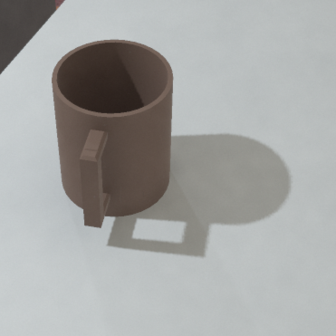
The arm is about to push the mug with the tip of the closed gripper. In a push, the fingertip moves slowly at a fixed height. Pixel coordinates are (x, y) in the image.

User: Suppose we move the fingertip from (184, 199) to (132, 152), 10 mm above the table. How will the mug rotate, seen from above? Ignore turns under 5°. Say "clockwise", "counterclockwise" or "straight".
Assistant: counterclockwise
